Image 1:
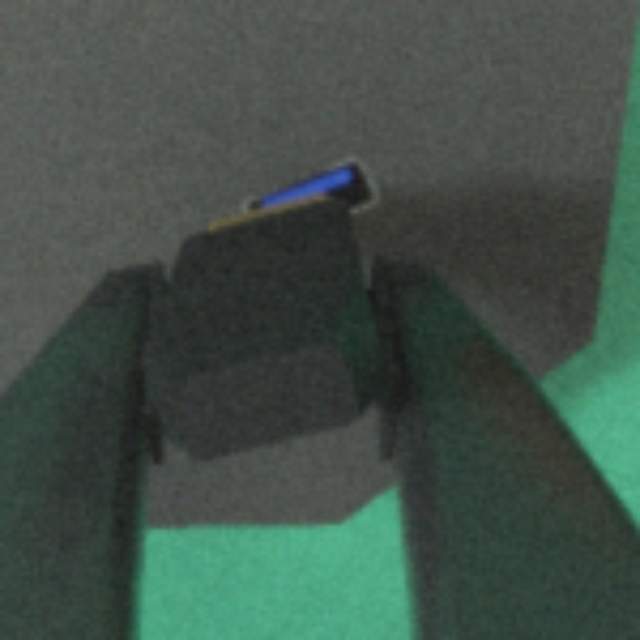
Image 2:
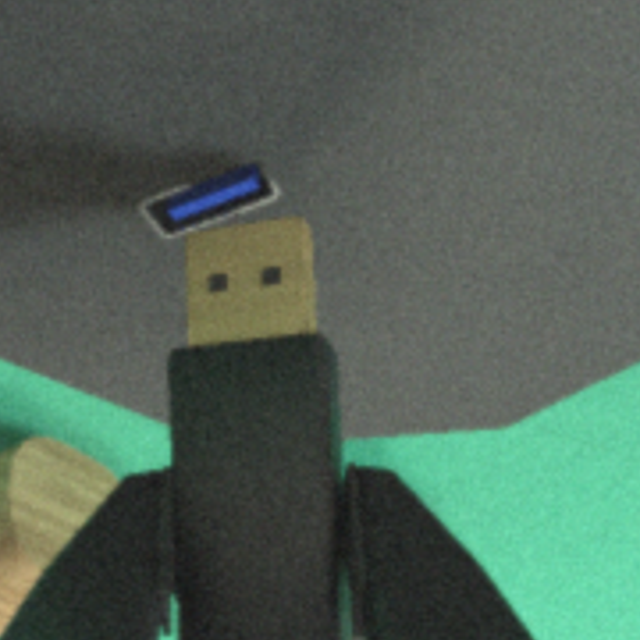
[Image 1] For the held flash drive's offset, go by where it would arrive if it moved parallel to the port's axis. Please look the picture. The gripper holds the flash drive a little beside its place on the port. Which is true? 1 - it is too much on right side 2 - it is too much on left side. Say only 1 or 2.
2

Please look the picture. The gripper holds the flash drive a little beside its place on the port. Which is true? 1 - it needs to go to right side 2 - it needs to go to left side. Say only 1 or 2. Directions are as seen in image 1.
1

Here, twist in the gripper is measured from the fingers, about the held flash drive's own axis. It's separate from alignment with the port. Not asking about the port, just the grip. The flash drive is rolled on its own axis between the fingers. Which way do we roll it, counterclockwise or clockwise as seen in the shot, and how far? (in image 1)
Clockwise, 15°

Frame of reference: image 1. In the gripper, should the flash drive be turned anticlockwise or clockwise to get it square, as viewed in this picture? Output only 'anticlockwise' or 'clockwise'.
clockwise

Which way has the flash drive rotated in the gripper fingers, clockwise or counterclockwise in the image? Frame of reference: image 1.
Counterclockwise

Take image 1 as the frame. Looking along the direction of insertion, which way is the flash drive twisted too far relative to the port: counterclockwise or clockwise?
clockwise

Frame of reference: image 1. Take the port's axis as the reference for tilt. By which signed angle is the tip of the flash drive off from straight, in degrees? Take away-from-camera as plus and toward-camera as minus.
+20°
